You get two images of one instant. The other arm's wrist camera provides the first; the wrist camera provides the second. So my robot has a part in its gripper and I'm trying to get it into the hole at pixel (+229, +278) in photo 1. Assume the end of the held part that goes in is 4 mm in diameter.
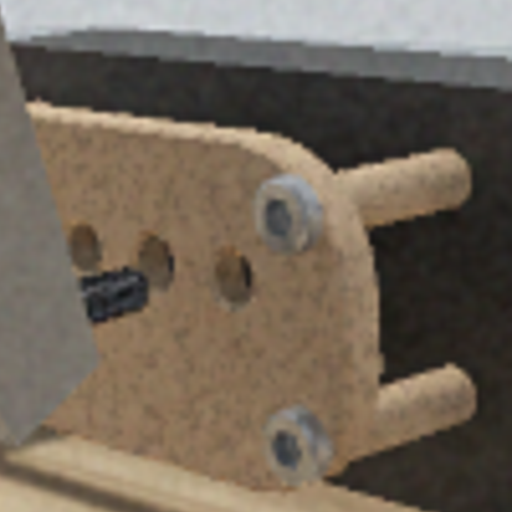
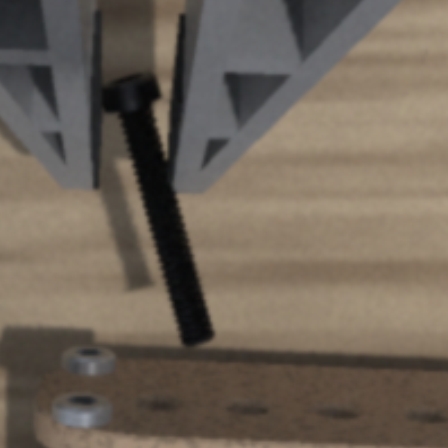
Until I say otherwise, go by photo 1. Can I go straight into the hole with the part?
Not yet. Tilt the part's tail end 18° farther from the camera, pivoting on its leading end. Shift the part 1.1 mm down in the image and 4.0 mm closer to the camera. Then push it straight in.
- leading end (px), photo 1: [131, 290]
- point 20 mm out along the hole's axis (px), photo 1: [42, 326]
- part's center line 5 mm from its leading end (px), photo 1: [98, 298]
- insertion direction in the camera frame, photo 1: [0.74, -0.14, 0.66]
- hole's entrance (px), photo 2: [157, 402]
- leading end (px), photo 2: [198, 339]
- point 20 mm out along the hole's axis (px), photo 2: [165, 224]
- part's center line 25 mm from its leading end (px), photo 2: [138, 121]
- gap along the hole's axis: 7.4 mm
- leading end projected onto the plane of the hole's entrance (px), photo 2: [194, 403]
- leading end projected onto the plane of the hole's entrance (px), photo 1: [196, 273]
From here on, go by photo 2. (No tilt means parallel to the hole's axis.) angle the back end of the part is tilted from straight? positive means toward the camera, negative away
+6°
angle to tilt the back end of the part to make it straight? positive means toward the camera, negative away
-6°
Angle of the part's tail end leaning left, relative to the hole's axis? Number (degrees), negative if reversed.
17
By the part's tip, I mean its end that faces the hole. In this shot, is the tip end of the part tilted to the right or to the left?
It's tilted to the right.
